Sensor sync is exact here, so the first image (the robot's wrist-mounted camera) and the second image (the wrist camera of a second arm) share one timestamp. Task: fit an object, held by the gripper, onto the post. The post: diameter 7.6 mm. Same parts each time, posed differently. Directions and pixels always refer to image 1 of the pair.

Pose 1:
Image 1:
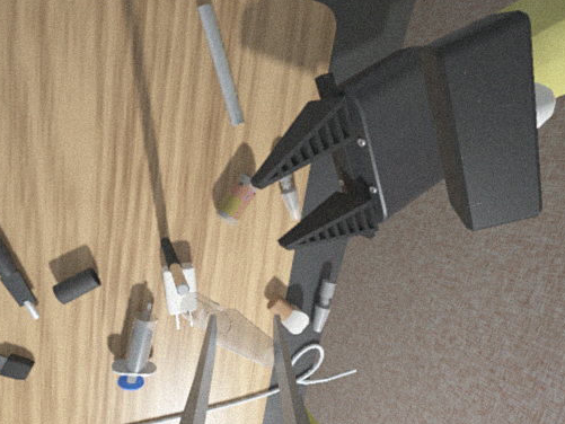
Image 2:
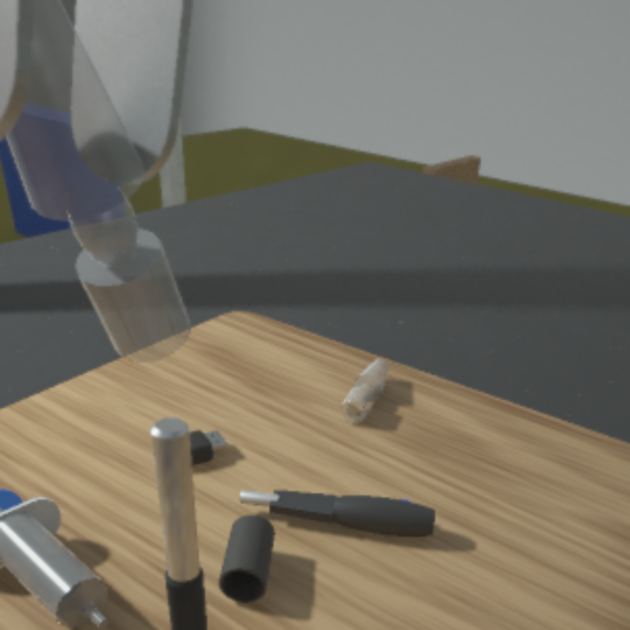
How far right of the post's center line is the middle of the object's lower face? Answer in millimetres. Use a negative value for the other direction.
1.3

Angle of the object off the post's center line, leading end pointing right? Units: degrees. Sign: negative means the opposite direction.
-21

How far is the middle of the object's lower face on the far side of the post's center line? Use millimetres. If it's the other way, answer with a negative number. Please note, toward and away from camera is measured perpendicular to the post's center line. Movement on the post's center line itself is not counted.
1.0

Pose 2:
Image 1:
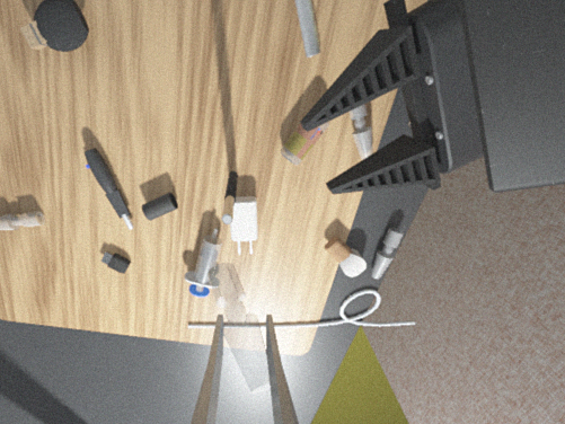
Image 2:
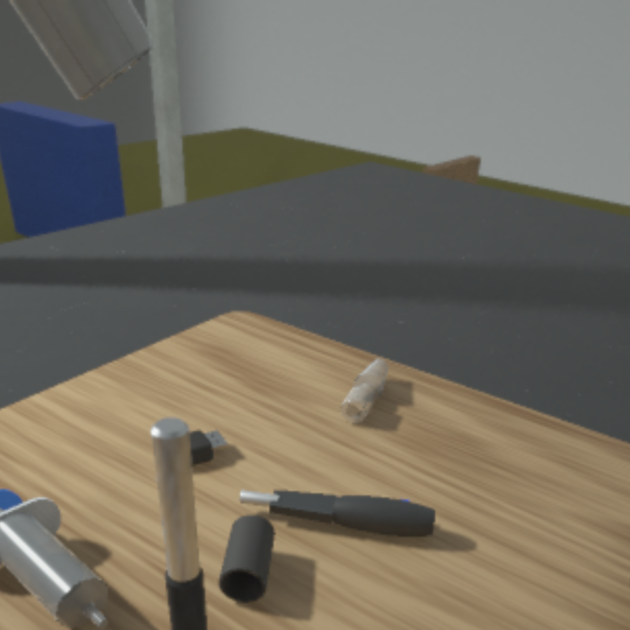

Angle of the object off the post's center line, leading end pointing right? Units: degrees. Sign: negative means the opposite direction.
-22

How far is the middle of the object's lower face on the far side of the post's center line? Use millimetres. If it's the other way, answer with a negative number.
3.7

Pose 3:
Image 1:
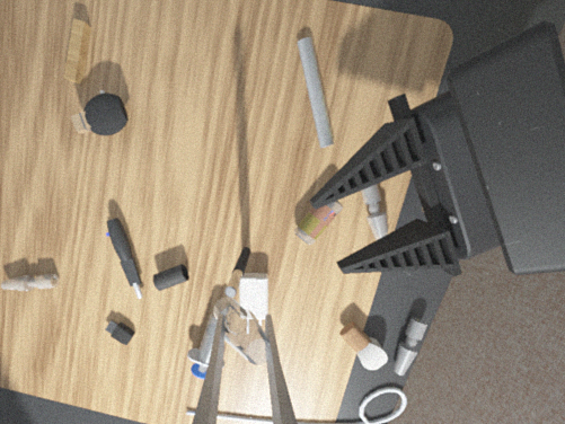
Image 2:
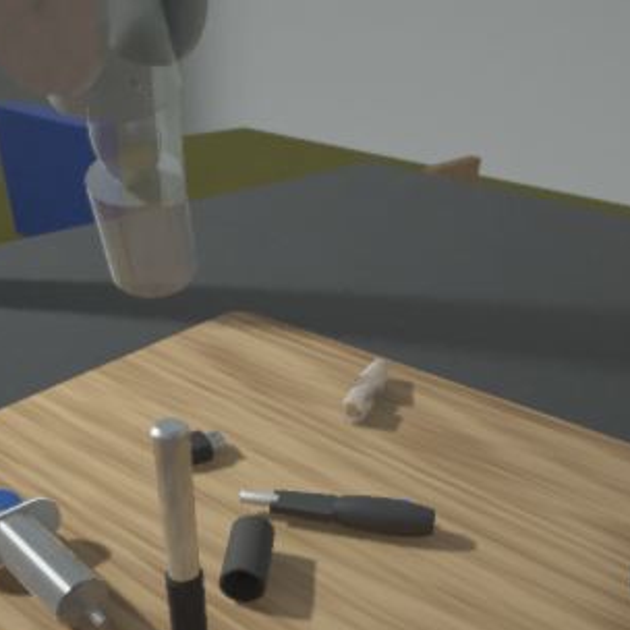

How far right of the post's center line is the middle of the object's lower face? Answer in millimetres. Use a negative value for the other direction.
1.4

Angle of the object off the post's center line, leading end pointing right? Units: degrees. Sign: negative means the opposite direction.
-16

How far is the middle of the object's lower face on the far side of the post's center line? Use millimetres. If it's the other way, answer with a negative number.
-2.4
